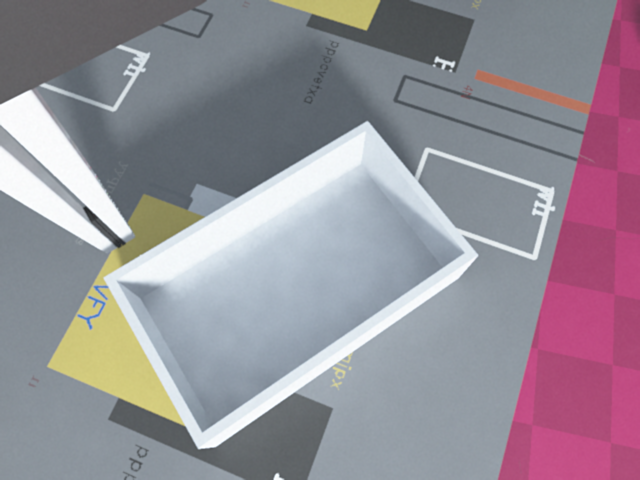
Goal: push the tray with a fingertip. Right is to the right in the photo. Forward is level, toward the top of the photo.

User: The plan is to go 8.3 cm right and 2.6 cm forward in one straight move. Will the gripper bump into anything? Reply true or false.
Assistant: true
